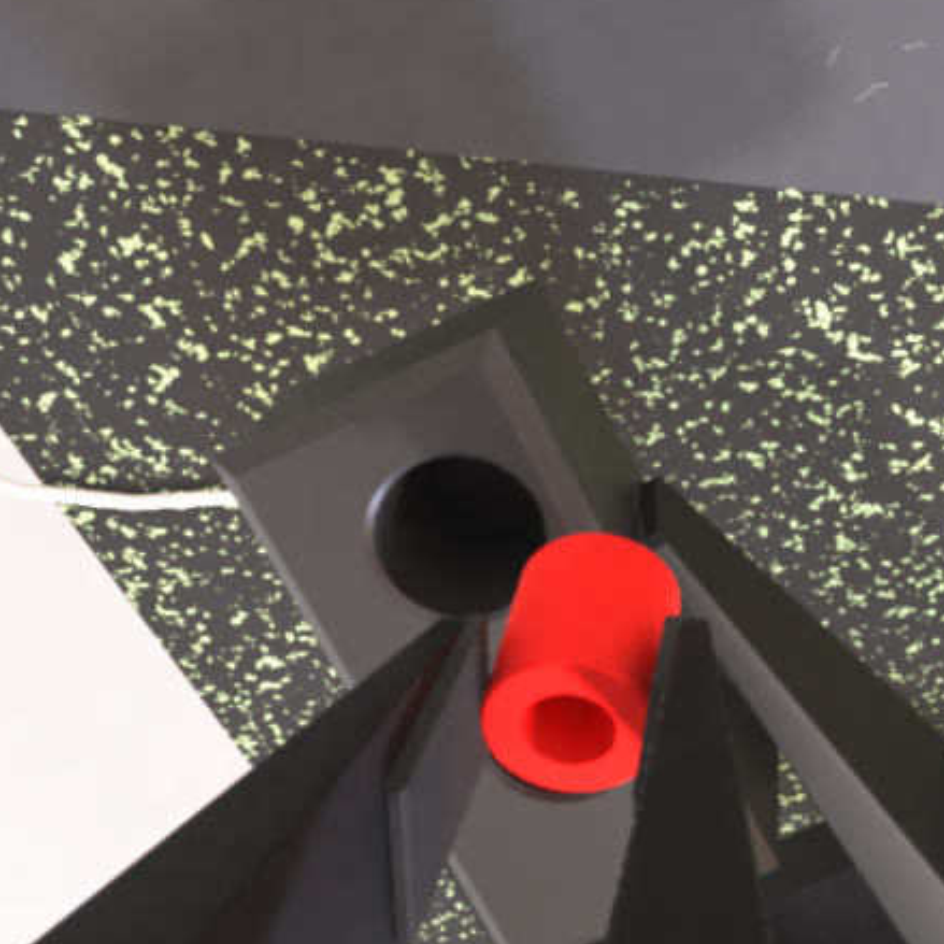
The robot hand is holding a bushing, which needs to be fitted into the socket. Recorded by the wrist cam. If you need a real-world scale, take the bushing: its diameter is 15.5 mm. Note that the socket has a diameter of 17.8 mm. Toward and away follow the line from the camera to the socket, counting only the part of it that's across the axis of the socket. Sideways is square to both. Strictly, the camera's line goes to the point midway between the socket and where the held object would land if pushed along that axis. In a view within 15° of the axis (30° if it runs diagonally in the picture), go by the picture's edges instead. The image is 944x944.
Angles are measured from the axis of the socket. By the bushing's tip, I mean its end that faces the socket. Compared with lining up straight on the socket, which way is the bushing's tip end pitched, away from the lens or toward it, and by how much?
Toward the lens, 14.0°
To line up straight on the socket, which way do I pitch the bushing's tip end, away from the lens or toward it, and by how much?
Away from the lens, 14.0°
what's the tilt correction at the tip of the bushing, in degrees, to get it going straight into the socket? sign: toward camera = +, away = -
-14.0°
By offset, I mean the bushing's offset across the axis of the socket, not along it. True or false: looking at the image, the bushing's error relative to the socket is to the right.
True
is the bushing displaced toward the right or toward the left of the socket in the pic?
toward the right
